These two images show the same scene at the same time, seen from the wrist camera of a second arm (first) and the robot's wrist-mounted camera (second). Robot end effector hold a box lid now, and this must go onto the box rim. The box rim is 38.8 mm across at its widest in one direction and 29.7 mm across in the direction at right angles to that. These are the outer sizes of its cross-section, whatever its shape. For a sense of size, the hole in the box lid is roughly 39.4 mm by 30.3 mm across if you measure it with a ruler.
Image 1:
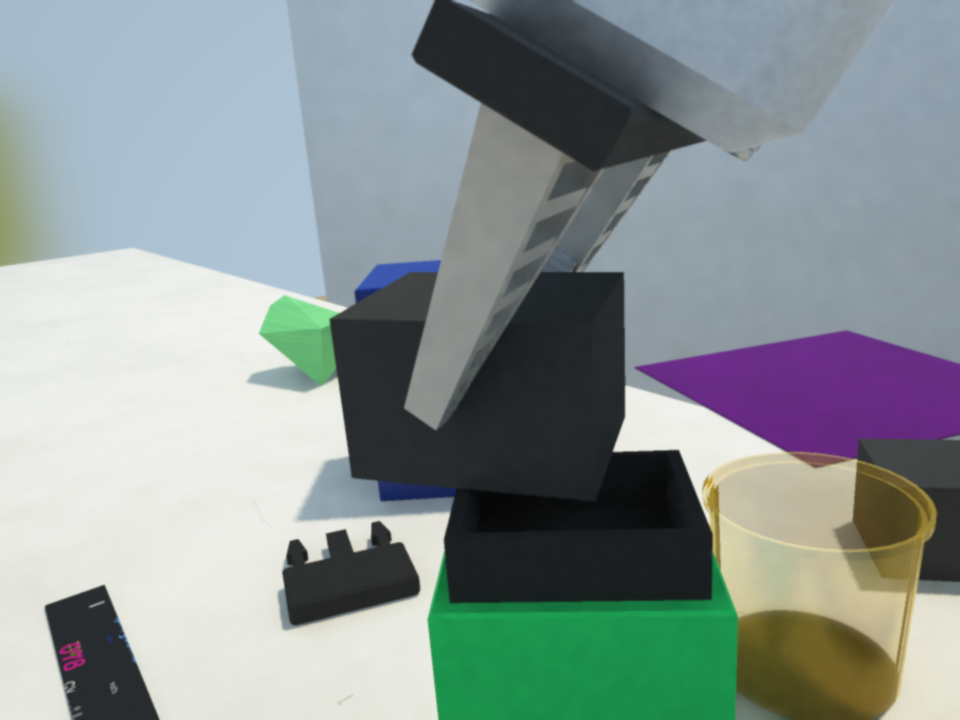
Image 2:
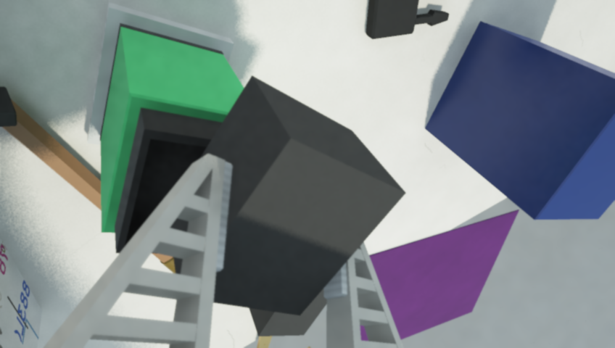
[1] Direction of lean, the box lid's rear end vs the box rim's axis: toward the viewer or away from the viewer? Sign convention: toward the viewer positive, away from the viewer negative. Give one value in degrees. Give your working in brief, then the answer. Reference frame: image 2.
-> Leading end at [261, 168]
20 mm back along its center line: [283, 216]
If it were straight, that would be at [286, 216]
The difference has a component of 1.0 px toward the viewer
At about 2.96 px/mm, that's 1.0 / 2.96 = 0.3 mm
Its rear end leans asin(0.3 / 20) = 1° that way, so its leading end points away from the viewer
=> 1

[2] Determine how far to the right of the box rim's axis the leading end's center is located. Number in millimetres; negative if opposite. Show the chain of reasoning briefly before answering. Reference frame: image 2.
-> Leading end at [261, 168], box rim at [188, 200]
Gap along the axis ≈ 1.0 mm
Pushed straight on, it lands at [260, 166]
Its miss has a component of 79.7 px to the right
Scale that way ≈ 3.77 px/mm
Offset = 79.7 / 3.77 = 21.1 mm
=> 21.1

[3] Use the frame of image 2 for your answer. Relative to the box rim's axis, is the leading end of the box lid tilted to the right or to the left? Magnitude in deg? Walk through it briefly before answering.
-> Leading end at [261, 168]
20 mm back along its center line: [283, 216]
If it were straight, that would be at [286, 216]
The difference has a component of 3.0 px to the left
At about 4.24 px/mm, that's 3.0 / 4.24 = 0.7 mm
Its rear end leans asin(0.7 / 20) = 2° that way, so its leading end points to the right
=> right, 2 degrees

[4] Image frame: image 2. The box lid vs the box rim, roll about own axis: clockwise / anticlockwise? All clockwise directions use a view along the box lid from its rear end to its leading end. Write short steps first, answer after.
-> Across its leading end, its midline runs from [222, 225] to [306, 104]
Matched to the box rim, that would run from [238, 227] to [290, 98]
So it's rolled about 13° clockwise
=> clockwise

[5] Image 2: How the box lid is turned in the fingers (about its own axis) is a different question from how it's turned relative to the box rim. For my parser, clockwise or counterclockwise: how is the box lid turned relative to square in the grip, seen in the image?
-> counterclockwise

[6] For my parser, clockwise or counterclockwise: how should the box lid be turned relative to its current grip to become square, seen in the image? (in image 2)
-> clockwise

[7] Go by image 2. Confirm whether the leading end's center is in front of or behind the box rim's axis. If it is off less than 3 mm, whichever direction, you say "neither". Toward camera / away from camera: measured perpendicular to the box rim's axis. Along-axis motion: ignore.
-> neither
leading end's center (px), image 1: [496, 446]
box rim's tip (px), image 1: [572, 490]
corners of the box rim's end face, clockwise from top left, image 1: [464, 456], [679, 449], [712, 533], [443, 539]
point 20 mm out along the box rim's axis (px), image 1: [567, 373]
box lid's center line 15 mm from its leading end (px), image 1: [491, 370]
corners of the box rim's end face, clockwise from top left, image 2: [144, 128], [262, 147], [221, 253], [115, 253]
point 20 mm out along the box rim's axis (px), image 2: [202, 254]
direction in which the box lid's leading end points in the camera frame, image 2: [-0.34, -0.57, 0.75]
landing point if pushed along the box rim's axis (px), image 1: [497, 451]

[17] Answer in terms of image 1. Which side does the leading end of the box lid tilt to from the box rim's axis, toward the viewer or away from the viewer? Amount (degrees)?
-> away, 2 degrees

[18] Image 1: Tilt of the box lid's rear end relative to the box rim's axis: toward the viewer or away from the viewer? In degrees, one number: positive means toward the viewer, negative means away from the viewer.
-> 2
